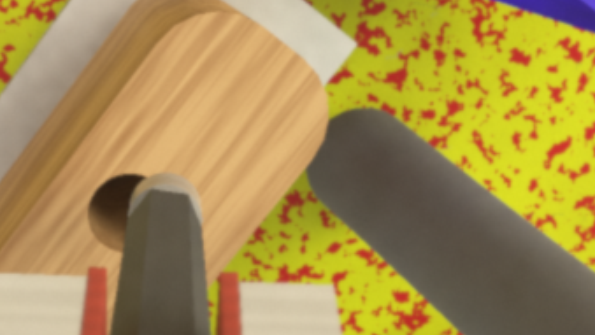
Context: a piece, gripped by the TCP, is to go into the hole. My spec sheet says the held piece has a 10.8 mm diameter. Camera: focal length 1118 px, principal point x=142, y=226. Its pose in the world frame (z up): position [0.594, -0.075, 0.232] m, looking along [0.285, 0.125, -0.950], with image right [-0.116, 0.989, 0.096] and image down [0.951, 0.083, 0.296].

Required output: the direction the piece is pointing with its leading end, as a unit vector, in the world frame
[0.02, 0.13, -0.99]
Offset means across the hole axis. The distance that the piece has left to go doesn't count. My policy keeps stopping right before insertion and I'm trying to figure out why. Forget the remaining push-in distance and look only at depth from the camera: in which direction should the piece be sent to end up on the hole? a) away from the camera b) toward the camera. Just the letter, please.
a
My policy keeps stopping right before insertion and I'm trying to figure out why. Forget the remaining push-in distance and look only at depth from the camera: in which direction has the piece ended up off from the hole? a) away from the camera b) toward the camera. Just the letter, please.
b
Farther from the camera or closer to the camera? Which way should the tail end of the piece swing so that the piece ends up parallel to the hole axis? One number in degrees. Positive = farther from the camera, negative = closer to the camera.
4
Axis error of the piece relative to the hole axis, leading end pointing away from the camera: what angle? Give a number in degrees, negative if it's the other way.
4
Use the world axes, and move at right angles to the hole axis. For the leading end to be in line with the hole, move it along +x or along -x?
+x
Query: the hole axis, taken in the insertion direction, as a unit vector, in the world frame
[0.00, 0.00, -1.00]
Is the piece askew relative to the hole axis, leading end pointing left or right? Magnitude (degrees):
6° right
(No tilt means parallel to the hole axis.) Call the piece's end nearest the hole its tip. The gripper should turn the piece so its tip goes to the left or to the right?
So the tip goes to the left.
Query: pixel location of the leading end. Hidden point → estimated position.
x=165, y=205
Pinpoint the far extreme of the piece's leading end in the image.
x=174, y=231
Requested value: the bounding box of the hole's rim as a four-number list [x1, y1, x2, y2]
[87, 173, 170, 253]
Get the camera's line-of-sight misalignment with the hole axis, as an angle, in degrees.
17
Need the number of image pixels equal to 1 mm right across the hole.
6.1
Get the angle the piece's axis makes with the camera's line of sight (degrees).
14
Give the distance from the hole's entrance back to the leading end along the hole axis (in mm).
14
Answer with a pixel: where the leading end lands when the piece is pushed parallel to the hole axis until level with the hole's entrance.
x=155, y=181
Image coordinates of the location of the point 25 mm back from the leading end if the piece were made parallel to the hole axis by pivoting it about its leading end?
x=187, y=258
